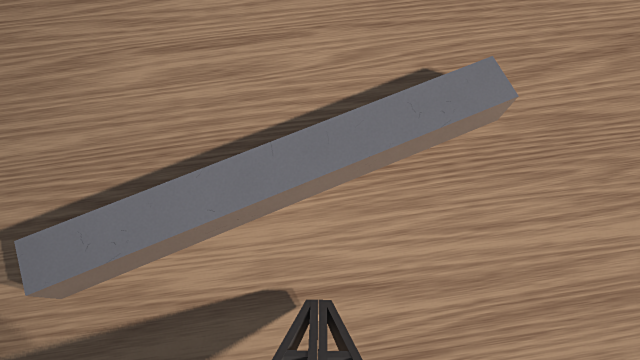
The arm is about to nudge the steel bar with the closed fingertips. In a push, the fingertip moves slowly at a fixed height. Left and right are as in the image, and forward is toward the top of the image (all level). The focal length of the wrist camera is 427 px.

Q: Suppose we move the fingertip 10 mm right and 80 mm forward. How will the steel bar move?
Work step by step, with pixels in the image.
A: The push goes from [318, 307] to [344, 91].
In the image, it goes mostly up.
The center of mass is at [283, 173].
The push's line passes right of the center of mass.
Pushing up, right of the center of mass, turns it counterclockwise.
Answer: It slides, and turns counterclockwise by about 20° (seen from above).

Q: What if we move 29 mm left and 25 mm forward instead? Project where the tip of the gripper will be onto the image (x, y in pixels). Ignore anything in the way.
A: [233, 231]

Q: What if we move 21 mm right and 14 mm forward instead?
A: [380, 262]

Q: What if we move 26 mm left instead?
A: [239, 307]
